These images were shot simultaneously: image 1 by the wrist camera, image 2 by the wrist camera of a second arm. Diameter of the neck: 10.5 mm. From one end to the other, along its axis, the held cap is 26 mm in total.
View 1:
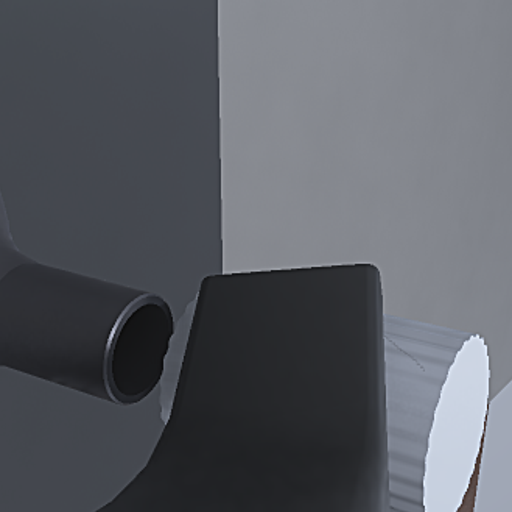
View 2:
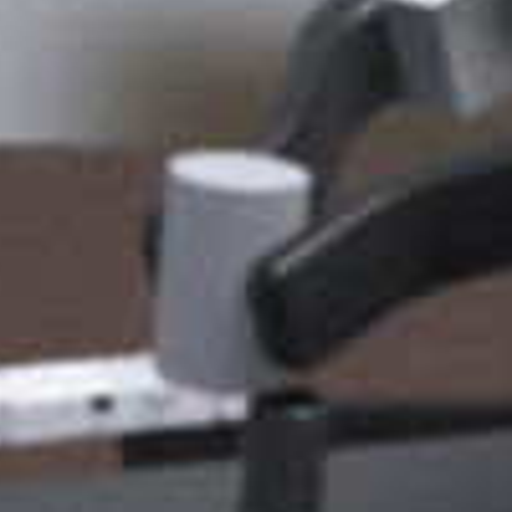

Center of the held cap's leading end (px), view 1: (211, 363)
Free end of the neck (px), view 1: (141, 349)
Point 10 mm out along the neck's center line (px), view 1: (234, 377)
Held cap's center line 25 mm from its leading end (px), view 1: (452, 430)
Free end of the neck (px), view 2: (289, 397)
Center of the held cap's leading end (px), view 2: (220, 371)
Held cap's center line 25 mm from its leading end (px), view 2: (238, 175)
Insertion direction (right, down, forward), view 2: [-0.06, 0.96, 0.27]
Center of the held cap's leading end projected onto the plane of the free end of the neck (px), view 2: (218, 390)
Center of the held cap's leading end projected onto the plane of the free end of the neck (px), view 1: (190, 357)

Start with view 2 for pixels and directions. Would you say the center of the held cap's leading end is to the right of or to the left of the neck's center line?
Left

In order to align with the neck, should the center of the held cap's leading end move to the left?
No

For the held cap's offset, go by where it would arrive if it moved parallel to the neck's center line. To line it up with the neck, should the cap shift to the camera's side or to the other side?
the camera's side

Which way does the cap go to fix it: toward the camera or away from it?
Toward the camera, 1 mm.

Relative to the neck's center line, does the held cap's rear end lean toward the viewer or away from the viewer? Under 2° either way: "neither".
neither
